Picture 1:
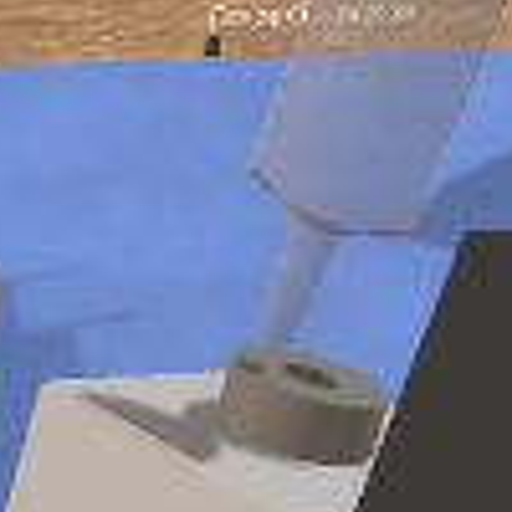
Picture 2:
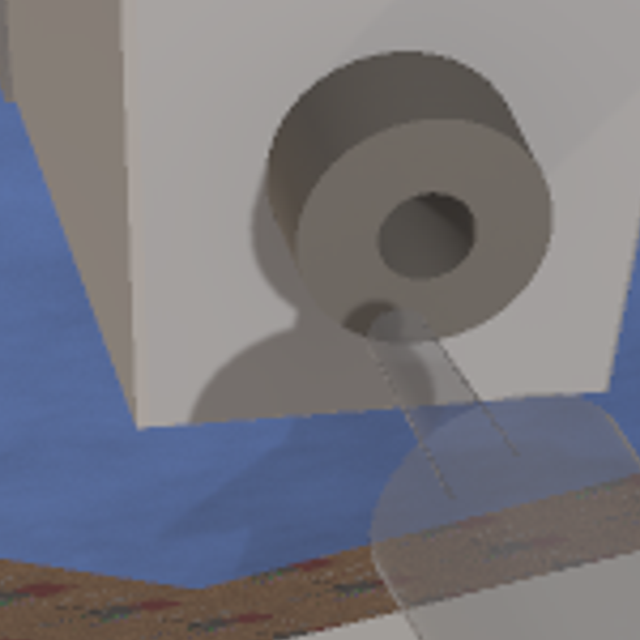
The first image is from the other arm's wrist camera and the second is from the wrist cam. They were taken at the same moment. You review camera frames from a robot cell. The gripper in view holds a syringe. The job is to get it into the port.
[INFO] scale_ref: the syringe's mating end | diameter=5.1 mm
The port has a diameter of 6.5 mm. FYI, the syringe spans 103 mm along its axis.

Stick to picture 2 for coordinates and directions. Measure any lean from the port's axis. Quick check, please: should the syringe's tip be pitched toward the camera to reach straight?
No

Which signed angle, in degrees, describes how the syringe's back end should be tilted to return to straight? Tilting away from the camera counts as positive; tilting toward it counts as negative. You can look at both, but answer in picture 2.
-2.2°

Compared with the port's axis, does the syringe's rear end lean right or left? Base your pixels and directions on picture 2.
right

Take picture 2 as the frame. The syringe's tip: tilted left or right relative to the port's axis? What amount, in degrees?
left, 5.8°

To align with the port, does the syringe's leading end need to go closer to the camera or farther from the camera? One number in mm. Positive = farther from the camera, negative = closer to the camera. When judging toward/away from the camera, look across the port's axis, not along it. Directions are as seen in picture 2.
-3.2

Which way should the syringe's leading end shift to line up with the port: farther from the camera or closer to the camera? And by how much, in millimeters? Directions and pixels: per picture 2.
closer, 3.2 mm

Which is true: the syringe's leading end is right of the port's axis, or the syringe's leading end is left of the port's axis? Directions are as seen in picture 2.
left

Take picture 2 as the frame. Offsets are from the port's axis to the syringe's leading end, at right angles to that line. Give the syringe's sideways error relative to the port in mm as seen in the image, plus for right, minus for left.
-4.5 mm
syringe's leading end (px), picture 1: (272, 337)
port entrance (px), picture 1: (311, 376)
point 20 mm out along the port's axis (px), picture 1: (367, 194)
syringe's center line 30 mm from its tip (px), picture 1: (382, 70)
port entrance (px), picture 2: (427, 237)
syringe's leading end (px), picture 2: (396, 334)
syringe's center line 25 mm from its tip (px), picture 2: (566, 608)
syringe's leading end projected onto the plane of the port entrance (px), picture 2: (380, 300)
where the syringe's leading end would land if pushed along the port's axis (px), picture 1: (263, 367)

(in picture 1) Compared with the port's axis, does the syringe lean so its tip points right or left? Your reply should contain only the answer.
left
